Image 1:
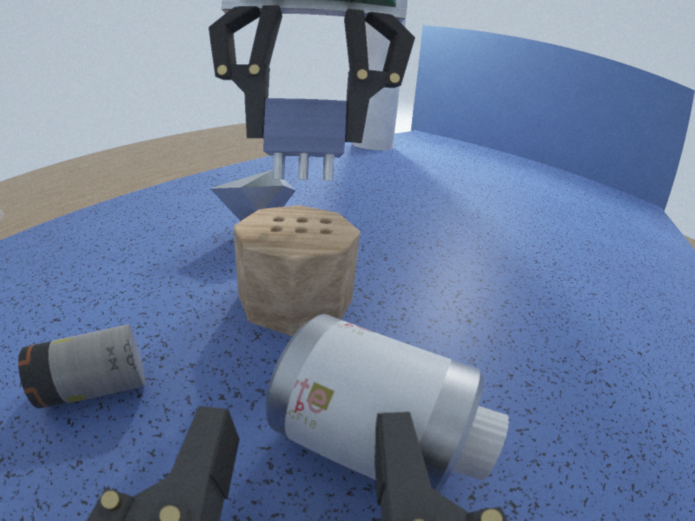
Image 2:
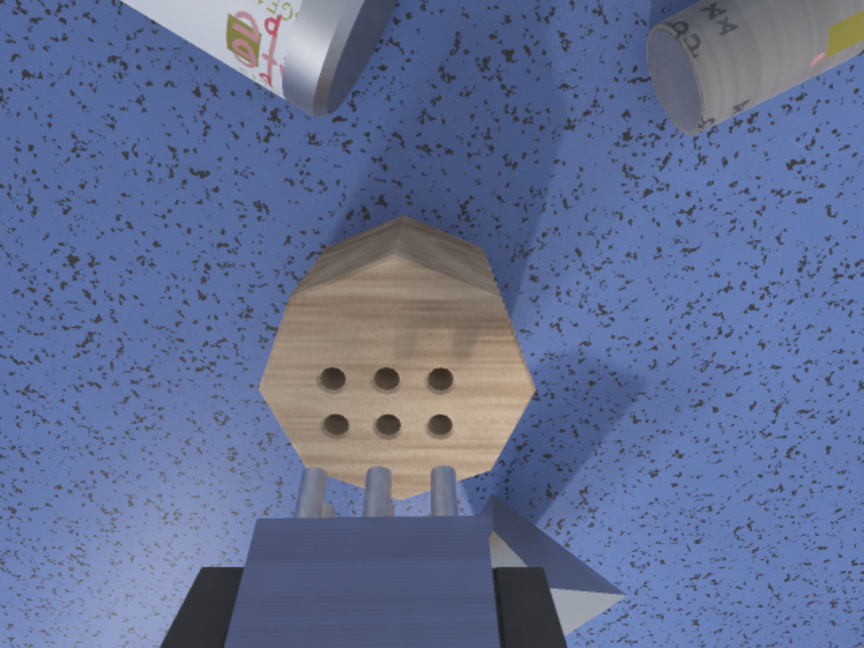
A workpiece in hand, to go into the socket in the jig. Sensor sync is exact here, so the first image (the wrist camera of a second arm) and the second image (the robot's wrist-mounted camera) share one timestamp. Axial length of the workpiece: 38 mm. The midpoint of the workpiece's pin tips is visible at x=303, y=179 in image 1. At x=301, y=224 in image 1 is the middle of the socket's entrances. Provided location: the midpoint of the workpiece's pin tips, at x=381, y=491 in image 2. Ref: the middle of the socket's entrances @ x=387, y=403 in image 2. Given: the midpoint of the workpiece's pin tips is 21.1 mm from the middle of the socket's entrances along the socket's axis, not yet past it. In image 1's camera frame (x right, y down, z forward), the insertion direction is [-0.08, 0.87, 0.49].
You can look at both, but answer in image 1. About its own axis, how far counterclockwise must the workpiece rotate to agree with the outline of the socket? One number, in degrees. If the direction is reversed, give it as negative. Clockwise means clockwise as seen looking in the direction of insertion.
0
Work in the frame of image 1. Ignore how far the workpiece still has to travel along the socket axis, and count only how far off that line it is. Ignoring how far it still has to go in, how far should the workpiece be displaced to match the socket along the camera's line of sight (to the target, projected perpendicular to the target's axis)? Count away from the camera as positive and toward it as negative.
-7.0 mm
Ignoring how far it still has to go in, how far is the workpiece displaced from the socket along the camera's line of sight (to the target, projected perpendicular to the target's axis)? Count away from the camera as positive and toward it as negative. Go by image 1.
+7.0 mm
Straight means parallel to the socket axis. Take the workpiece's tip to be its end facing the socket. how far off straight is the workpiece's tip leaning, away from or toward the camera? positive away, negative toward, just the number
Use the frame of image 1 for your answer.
-18°
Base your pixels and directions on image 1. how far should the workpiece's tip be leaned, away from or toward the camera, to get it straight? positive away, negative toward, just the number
+18°
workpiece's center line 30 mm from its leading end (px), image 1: x=305, y=119
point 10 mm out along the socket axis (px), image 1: x=302, y=205
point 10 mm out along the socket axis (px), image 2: x=383, y=428
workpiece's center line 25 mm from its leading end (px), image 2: x=372, y=631
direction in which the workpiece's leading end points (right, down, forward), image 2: [-0.02, -0.64, 0.76]
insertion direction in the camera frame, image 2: [0.00, -0.38, 0.92]
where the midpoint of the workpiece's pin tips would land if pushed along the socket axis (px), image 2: x=389, y=430
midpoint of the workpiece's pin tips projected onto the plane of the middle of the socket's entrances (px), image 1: x=301, y=219
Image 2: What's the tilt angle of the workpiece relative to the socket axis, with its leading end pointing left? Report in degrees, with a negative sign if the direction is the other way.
3
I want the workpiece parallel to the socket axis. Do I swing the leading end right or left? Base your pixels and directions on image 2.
right
